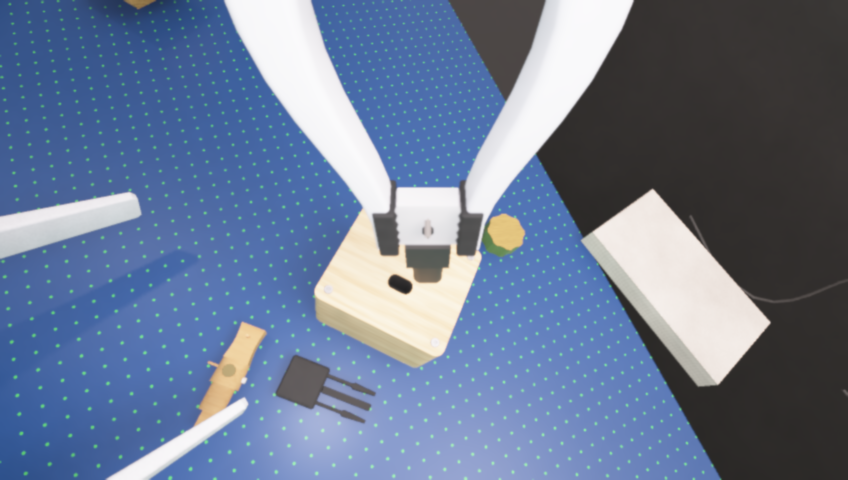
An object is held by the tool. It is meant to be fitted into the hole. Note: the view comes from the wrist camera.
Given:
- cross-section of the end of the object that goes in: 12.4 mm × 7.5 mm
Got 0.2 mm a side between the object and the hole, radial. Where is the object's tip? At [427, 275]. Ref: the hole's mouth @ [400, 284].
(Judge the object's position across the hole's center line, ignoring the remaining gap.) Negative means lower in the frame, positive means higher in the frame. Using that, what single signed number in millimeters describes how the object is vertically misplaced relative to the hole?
-3.4 mm

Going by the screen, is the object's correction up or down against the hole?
The correction is up on the screen.

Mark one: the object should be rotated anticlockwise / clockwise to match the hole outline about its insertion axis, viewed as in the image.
clockwise

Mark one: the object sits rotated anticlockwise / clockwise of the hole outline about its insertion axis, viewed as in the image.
anticlockwise

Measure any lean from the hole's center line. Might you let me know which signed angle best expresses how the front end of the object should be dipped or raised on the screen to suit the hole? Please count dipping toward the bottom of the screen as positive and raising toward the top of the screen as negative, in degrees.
-7°

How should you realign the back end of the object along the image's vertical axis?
Tilt it down
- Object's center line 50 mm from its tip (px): [427, 208]
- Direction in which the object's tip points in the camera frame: [0.01, 0.51, 0.86]
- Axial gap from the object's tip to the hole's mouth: 24.9 mm
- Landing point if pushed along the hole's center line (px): [415, 292]
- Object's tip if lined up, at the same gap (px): [410, 267]
